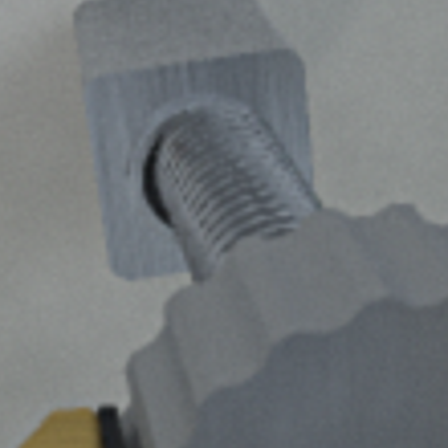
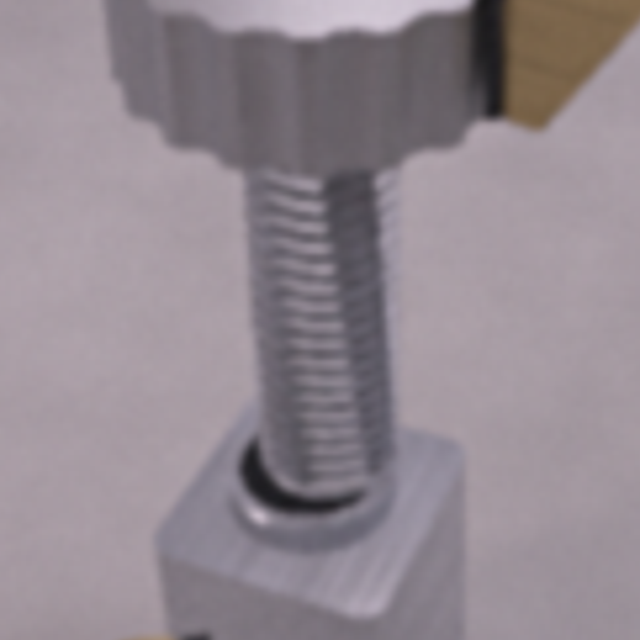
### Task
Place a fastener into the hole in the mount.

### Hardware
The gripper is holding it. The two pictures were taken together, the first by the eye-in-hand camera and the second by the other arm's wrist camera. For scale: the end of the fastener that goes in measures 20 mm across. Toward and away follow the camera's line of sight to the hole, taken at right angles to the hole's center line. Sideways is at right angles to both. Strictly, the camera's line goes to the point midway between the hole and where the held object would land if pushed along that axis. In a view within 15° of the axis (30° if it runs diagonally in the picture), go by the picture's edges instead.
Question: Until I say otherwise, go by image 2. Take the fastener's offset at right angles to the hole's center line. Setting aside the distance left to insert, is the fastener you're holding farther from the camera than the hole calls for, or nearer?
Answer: Farther
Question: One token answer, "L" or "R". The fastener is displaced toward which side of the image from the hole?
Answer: R
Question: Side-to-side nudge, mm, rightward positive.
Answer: -2.9 mm
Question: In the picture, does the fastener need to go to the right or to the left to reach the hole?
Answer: It needs to go to the left.
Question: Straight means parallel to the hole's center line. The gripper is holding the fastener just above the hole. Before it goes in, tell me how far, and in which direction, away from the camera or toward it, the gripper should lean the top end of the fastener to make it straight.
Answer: 4 degrees, away from the camera
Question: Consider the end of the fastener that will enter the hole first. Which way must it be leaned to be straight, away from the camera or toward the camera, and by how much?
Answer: Toward the camera, 4°
